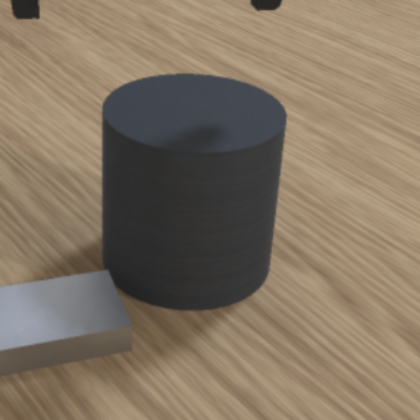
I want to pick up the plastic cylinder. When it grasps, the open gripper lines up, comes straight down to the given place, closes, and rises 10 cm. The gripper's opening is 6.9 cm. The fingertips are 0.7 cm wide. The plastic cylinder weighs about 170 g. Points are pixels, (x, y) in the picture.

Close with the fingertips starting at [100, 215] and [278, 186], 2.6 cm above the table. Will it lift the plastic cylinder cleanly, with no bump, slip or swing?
Yes.
